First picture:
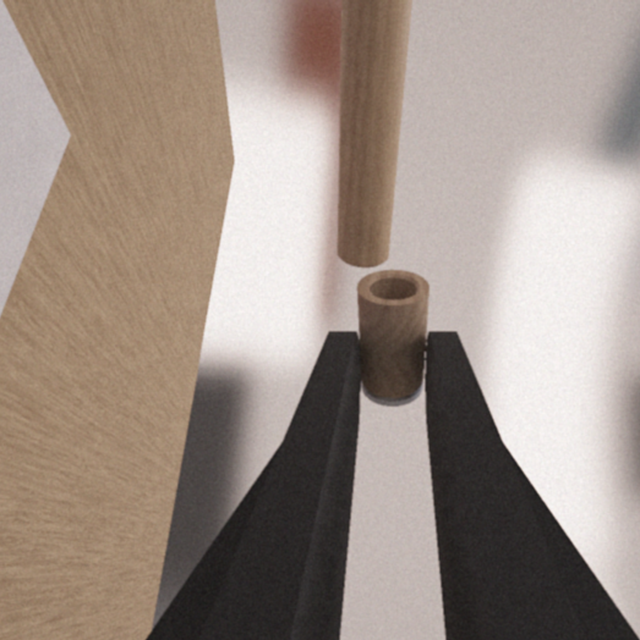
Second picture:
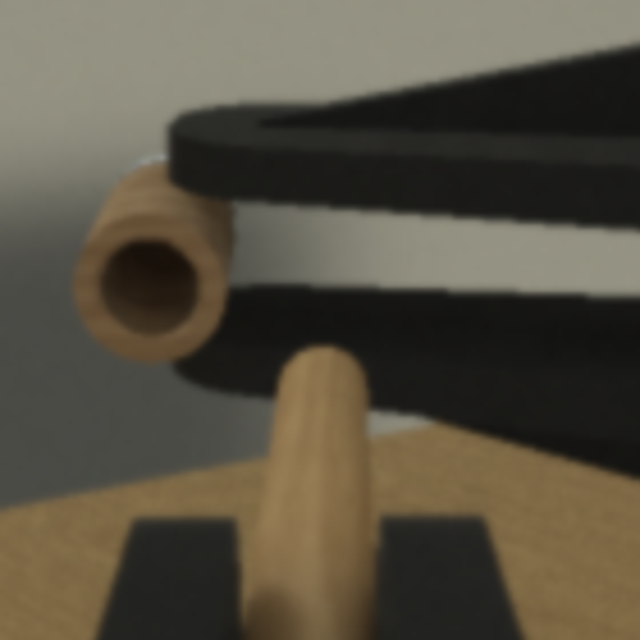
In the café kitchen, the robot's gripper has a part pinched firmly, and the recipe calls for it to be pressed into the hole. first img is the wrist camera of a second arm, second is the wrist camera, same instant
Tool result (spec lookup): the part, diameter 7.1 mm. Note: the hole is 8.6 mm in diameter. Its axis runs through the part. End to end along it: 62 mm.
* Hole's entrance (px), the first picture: (393, 286)
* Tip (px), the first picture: (362, 258)
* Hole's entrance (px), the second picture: (149, 289)
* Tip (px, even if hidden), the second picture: (323, 388)
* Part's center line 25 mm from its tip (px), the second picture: (318, 482)
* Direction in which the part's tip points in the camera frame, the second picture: [0.03, -0.36, 0.93]
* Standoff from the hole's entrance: 12.7 mm
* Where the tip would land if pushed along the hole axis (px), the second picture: (322, 340)
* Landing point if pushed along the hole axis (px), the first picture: (365, 333)

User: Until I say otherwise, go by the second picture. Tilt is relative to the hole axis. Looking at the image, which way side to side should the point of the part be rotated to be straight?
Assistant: Left

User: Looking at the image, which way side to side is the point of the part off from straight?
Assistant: Right

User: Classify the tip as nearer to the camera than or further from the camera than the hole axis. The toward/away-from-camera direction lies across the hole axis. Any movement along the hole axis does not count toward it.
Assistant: Further

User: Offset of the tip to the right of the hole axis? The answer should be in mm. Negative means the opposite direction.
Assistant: 15.5

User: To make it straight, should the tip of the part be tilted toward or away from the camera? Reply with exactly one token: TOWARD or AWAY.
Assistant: TOWARD

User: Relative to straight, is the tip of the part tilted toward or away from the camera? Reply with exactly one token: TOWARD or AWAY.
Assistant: AWAY

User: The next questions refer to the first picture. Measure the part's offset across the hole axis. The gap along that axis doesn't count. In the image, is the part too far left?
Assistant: Yes

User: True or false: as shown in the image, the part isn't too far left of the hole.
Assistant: False
